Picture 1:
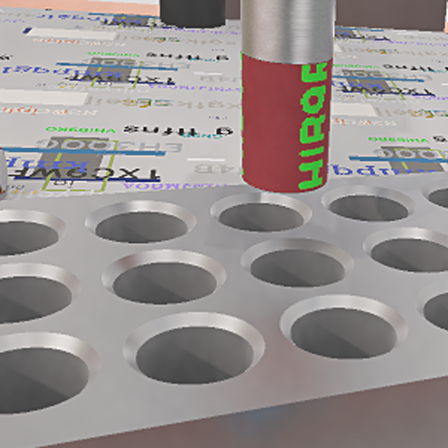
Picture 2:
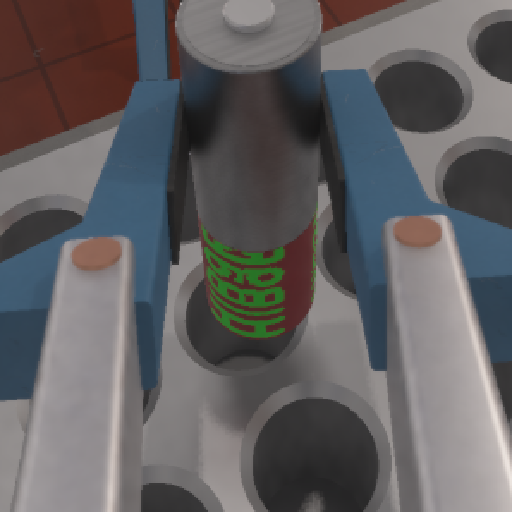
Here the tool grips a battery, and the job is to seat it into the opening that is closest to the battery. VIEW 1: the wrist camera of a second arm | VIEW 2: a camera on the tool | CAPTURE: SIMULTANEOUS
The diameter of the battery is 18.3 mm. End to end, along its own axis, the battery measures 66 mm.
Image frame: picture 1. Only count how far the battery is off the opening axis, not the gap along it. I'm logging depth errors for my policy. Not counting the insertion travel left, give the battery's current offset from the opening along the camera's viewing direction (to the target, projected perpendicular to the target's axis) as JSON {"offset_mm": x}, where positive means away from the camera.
{"offset_mm": 6}

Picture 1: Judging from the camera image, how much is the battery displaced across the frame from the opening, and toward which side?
3 mm toward the left

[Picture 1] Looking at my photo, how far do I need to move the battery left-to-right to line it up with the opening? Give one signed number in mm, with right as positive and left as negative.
+3 mm

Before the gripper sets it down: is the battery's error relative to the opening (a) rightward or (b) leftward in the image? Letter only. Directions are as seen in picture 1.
b
